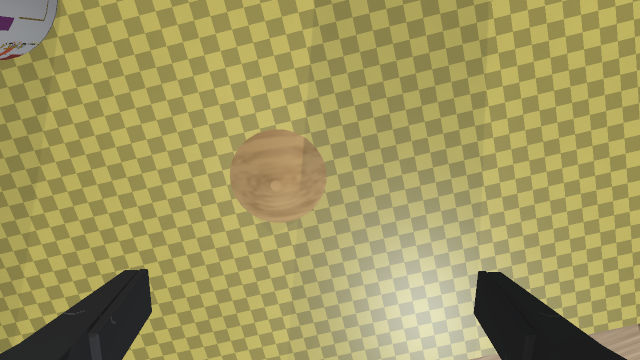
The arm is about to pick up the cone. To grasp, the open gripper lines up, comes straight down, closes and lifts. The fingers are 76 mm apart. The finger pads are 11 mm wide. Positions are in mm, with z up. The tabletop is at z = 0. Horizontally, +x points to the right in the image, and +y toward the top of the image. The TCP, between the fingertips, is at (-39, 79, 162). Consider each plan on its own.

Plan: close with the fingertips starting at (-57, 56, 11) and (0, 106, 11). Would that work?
No

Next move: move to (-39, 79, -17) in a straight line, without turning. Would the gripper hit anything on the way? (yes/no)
yes

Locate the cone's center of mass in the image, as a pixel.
(277, 179)

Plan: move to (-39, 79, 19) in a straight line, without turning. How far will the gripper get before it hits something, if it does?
All the way

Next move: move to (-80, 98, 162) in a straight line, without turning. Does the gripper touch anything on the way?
No.
